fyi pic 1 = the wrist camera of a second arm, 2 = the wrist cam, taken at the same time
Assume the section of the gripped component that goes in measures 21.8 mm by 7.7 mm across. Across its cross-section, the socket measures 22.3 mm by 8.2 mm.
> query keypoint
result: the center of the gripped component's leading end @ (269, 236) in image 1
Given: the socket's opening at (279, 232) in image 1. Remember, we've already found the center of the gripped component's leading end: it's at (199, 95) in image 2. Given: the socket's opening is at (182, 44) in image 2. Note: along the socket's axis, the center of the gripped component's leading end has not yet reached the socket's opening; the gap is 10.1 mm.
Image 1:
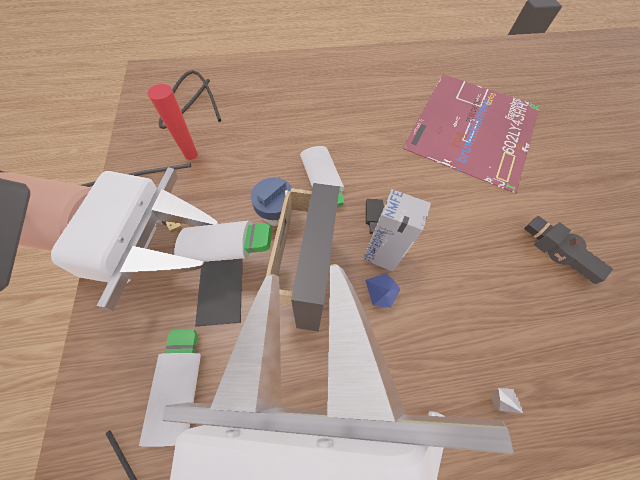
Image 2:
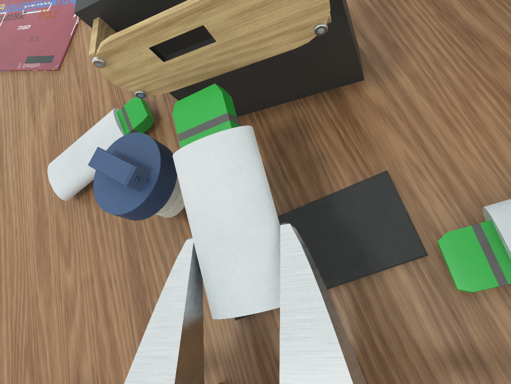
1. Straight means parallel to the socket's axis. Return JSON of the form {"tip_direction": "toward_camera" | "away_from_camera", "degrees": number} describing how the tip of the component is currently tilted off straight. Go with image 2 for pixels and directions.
{"tip_direction": "toward_camera", "degrees": 9}
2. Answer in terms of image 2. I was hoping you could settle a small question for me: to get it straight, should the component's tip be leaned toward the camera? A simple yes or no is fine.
No
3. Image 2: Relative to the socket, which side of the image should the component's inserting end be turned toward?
Right
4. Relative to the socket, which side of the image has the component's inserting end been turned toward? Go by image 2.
Left
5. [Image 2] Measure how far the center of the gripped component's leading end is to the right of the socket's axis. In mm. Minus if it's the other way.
6.3
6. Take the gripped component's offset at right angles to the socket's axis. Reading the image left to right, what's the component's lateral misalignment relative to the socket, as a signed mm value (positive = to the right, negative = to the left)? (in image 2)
+6.3 mm
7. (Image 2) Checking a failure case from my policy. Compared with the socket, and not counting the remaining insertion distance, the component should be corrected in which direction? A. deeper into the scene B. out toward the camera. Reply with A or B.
B
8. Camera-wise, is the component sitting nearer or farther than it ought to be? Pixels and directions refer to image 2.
farther
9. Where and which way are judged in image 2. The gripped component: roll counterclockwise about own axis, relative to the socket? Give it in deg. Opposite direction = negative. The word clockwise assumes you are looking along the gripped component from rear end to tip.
1
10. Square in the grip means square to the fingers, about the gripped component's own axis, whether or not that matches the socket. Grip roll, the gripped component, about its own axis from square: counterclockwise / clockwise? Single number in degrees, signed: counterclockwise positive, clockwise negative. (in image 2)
-1
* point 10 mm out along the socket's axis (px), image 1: (266, 230)
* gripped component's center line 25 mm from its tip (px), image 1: (241, 239)
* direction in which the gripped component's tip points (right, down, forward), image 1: [0.97, -0.09, -0.23]
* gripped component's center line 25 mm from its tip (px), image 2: (215, 158)
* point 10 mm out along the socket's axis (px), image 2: (181, 68)
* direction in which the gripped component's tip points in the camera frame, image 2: [-0.26, -0.96, 0.13]
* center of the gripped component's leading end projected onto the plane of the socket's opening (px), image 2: (199, 73)
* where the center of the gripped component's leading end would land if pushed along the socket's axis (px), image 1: (282, 238)
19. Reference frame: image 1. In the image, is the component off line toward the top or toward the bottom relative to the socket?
Toward the bottom
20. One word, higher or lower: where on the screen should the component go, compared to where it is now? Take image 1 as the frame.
higher
